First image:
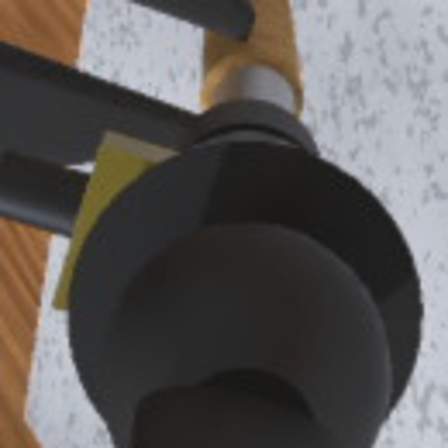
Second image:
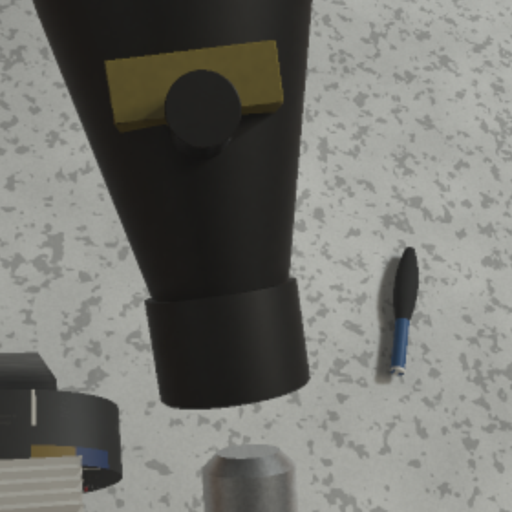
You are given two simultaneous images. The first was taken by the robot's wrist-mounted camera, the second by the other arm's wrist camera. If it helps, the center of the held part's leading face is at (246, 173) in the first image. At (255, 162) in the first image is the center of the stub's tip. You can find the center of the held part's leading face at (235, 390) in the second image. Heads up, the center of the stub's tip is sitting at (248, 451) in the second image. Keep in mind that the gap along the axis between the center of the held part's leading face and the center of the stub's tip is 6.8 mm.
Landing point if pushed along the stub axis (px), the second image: (239, 454)

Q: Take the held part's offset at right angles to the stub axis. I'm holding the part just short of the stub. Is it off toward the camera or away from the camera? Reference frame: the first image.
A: It's off toward the camera.
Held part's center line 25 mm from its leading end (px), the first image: (245, 252)
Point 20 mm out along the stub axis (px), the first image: (259, 240)
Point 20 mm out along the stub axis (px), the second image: (238, 262)
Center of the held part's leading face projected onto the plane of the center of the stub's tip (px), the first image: (245, 149)

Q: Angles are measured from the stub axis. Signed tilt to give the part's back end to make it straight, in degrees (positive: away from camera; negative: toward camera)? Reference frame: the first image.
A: +6°

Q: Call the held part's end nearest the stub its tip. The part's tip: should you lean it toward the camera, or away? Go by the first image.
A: toward
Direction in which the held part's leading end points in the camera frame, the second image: [0.14, 0.98, 0.13]

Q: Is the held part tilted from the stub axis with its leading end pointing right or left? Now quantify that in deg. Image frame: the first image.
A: 1° right

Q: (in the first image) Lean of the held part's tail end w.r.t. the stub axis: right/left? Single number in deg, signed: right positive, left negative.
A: -1
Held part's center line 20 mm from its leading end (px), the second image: (207, 197)
